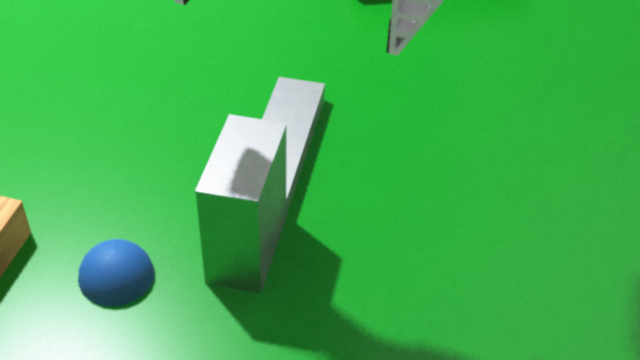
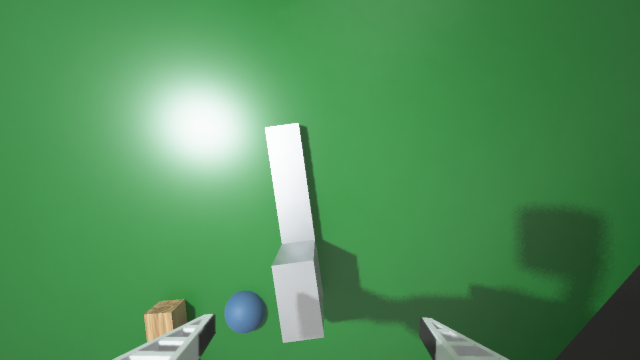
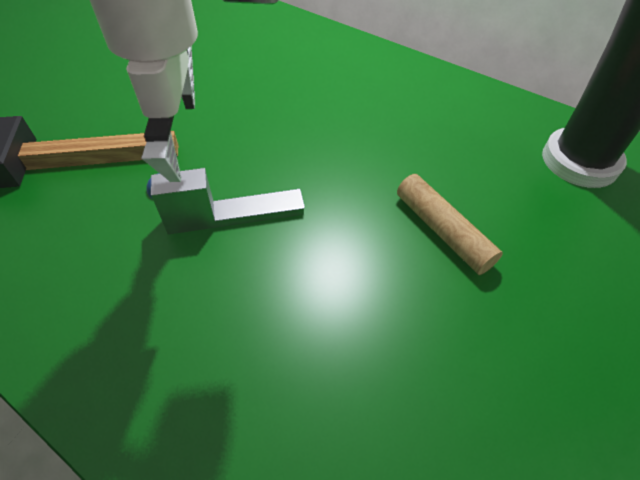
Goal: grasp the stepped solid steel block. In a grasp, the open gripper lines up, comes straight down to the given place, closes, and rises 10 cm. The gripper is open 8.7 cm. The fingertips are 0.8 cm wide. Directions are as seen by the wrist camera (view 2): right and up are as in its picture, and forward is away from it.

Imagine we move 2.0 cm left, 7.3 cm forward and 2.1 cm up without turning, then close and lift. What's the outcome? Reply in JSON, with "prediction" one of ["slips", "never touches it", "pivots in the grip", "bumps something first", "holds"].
{"prediction": "never touches it"}

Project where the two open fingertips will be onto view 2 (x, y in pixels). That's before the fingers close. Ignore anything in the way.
[225, 238] and [352, 240]

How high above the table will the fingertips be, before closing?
4.7 cm
